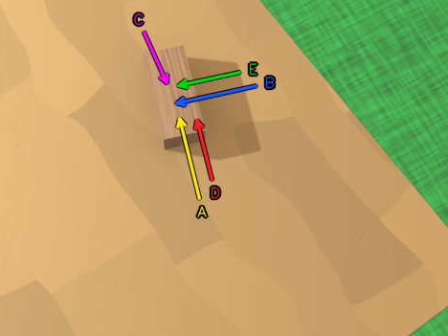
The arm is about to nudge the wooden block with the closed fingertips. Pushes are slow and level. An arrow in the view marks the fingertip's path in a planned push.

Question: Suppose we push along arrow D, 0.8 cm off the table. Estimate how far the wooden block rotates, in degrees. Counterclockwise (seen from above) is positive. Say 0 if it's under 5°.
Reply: 14
